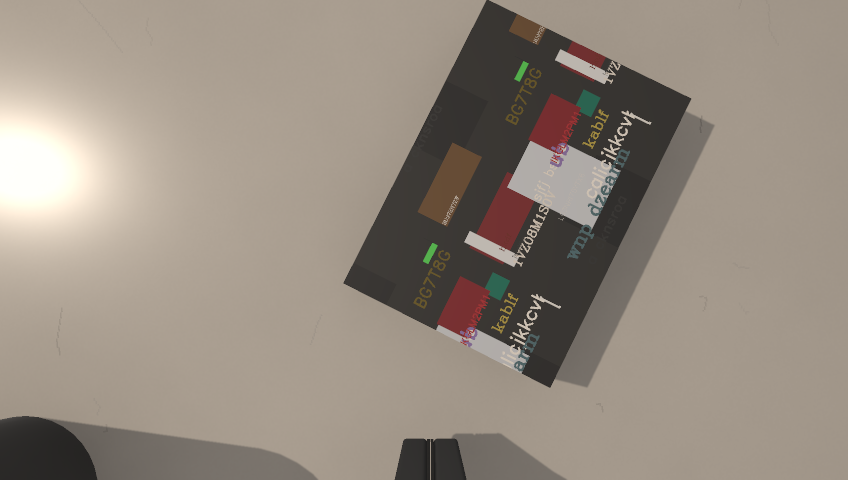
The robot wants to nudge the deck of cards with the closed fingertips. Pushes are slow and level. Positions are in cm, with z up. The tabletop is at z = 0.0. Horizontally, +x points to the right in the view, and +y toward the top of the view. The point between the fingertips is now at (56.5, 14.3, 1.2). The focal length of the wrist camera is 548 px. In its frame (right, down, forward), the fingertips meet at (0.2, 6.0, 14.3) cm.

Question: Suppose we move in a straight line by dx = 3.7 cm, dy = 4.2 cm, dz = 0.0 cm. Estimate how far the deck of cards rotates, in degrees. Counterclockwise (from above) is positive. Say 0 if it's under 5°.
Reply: 26

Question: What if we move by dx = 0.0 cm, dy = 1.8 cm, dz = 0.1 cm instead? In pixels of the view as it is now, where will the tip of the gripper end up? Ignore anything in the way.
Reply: (430, 402)
